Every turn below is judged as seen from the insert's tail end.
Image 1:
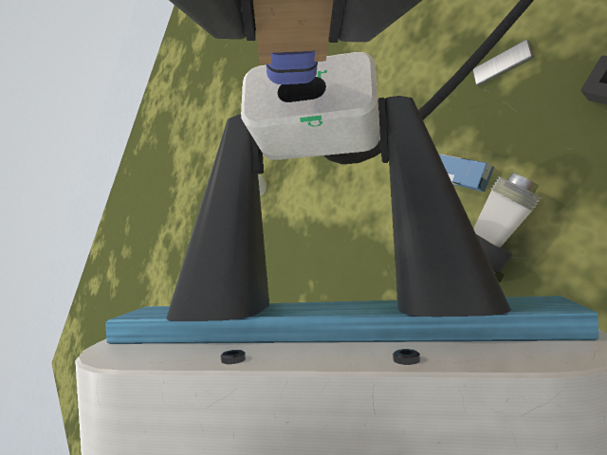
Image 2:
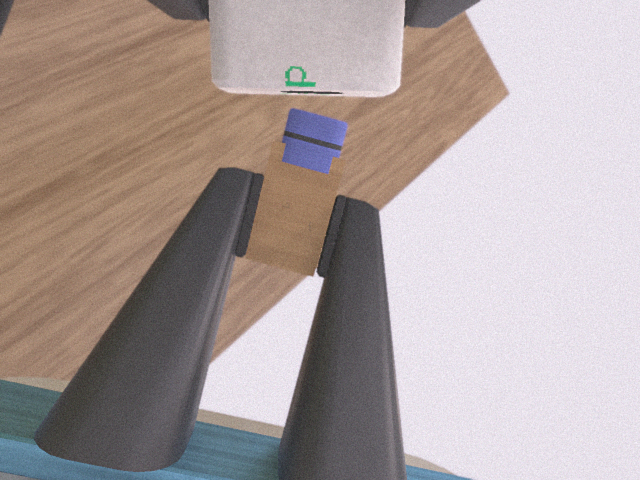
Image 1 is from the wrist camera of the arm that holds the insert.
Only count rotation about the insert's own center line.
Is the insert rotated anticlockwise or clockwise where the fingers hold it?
Anticlockwise
